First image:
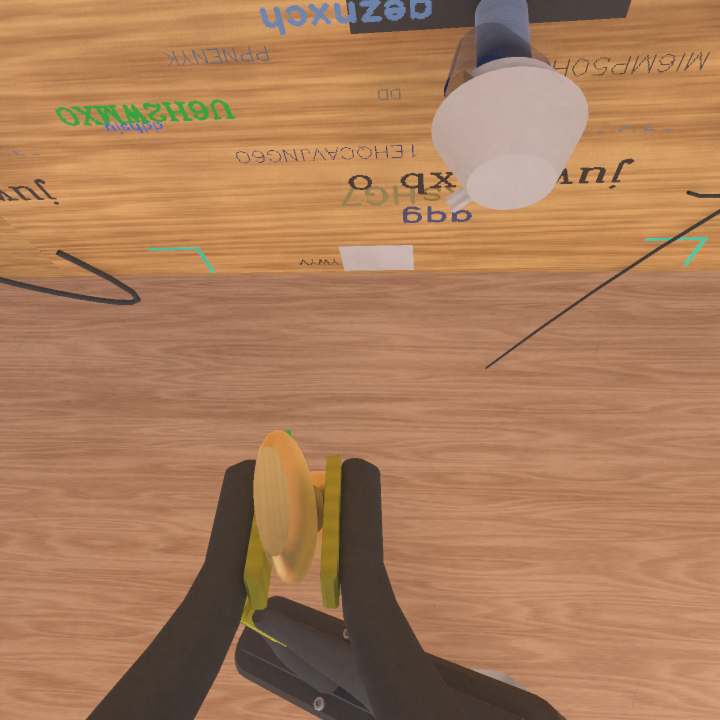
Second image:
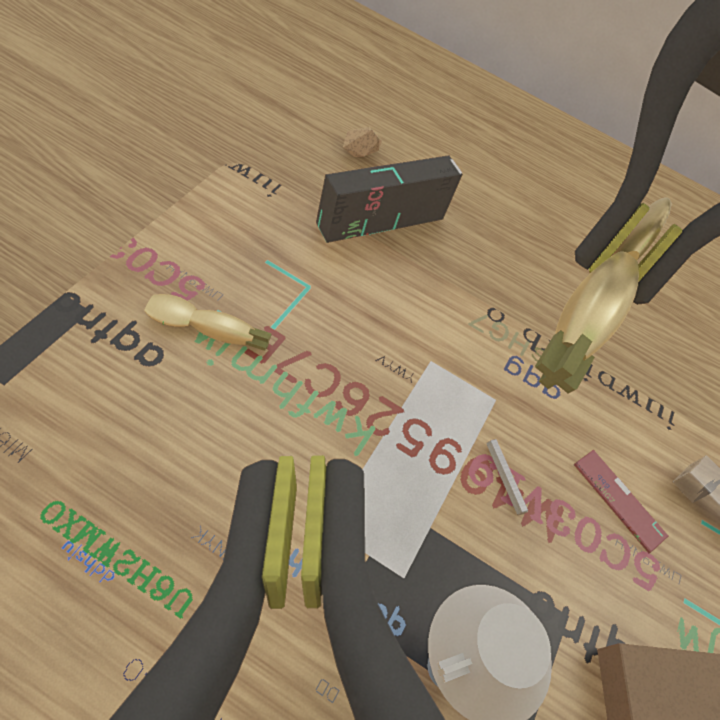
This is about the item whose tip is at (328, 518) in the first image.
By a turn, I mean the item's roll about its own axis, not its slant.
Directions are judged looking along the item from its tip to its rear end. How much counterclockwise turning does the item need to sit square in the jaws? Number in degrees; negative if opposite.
+6.7
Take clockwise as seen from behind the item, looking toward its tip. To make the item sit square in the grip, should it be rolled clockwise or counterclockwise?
clockwise
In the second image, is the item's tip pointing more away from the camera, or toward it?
toward
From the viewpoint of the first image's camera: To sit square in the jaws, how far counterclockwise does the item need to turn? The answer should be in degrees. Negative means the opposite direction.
-6.7
